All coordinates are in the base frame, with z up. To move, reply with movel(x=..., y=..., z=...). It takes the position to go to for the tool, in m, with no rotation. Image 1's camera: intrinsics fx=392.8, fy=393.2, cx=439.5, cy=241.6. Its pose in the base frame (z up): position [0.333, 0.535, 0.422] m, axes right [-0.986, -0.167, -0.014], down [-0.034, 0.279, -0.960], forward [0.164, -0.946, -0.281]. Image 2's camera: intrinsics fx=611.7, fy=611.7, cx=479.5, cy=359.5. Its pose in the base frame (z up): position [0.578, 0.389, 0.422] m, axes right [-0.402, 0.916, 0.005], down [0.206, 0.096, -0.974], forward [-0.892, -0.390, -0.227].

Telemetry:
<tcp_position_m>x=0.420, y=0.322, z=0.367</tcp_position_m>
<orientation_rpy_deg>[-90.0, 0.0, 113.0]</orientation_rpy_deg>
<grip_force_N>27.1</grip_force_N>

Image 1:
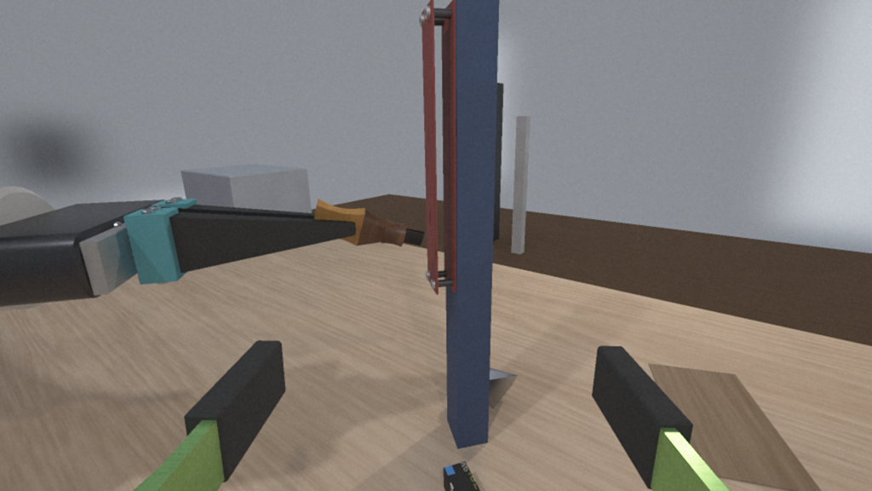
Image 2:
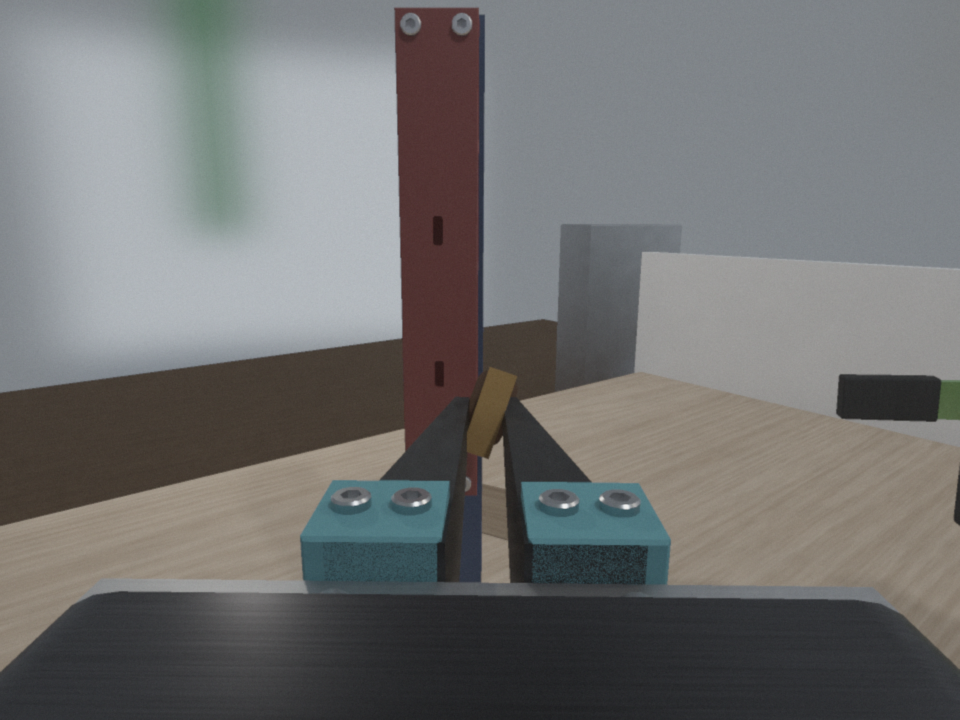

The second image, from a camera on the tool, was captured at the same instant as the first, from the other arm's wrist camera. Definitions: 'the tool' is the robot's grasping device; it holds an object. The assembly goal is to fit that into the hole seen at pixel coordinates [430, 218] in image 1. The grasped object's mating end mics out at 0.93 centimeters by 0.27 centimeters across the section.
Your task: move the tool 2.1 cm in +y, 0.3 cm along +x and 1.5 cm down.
movel(x=0.423, y=0.343, z=0.352)
